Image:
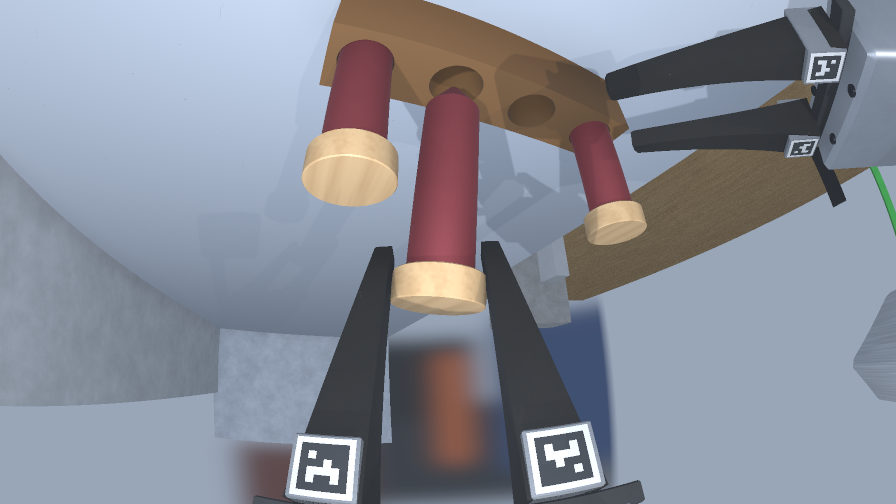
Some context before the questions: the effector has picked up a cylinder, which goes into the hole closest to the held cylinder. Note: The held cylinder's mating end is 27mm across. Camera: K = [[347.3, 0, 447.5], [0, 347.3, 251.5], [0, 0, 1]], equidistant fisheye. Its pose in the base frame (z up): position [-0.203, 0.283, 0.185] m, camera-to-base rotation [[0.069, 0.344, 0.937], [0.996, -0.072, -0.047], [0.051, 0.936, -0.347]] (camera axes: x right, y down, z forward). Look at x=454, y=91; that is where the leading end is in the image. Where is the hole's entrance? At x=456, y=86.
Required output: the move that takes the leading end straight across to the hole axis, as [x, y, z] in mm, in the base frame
[-1.3, 1.4, 0.0]
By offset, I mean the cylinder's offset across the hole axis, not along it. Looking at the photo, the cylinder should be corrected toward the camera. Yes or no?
Yes
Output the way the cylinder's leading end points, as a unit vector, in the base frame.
[0.01, 0.11, -0.99]
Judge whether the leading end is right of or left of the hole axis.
Left
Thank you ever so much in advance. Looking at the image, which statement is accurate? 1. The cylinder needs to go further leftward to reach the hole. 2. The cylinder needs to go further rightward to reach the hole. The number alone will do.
2
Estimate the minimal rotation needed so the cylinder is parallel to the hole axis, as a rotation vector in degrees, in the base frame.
[-7, 0, 0]
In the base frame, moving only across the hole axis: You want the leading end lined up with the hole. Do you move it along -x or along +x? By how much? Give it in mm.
1.3 mm -x
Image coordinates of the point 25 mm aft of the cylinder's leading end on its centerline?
x=451, y=125
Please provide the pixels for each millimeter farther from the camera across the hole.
1.4
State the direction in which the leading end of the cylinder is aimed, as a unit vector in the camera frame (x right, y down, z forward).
[0.06, -0.94, 0.34]
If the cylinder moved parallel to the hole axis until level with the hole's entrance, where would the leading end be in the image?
x=453, y=88
